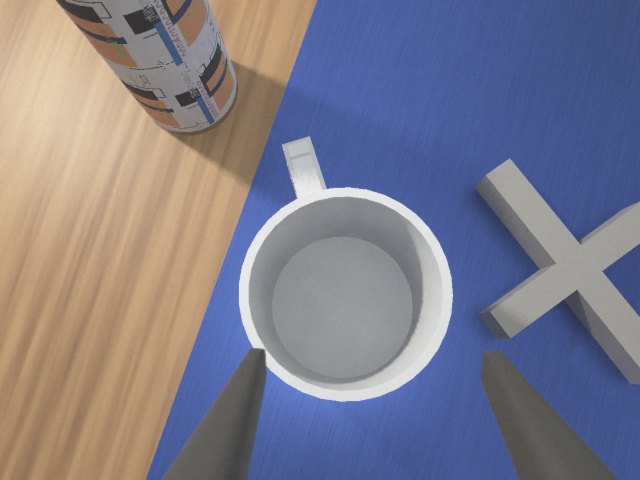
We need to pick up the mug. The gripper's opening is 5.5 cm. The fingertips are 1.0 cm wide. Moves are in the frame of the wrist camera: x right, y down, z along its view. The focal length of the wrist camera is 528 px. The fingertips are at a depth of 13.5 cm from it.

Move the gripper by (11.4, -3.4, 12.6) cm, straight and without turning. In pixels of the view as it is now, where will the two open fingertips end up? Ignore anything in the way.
(523, 233) and (636, 234)

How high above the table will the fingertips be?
1.1 cm

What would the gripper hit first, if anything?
The mug

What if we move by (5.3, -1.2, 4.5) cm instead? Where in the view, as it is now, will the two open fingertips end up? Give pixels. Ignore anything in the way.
(432, 297) and (595, 298)

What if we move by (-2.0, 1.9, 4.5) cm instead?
(221, 387) and (382, 389)

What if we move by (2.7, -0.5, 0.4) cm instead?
(368, 337) and (579, 339)
